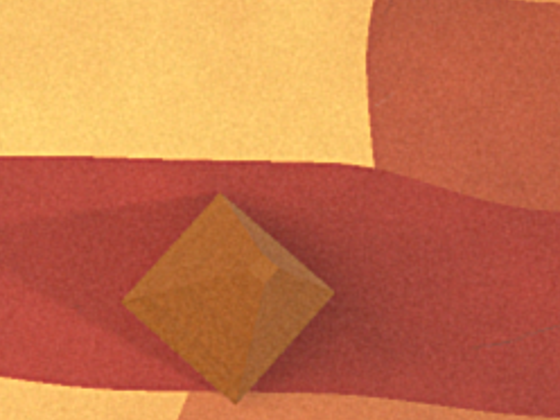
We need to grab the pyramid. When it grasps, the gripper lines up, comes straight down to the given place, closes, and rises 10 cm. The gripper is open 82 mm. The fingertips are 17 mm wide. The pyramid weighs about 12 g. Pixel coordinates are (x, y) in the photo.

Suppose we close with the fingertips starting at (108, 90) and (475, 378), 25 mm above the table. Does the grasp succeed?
Yes
